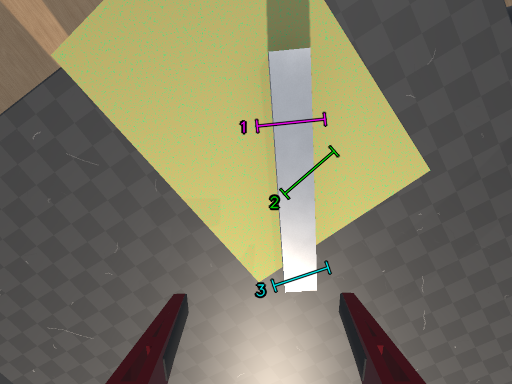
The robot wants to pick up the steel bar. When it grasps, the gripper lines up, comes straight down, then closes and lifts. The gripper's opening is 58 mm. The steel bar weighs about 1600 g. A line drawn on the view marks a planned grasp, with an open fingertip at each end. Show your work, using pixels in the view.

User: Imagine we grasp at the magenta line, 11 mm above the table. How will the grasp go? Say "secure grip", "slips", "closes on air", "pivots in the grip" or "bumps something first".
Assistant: Open fingertips: (257, 126) and (324, 119)
Way in: clear.
The fingers overlap it by 20 mm from their tips.
Width at the pads: 30 mm
Once gripped, the pads press on it head-on.
Weight: about 1600 g
Center of mass: (294, 181), 51 mm horizontally from the middle of where it's gripped
That's more twist than the pads can resist.
Answer: pivots in the grip
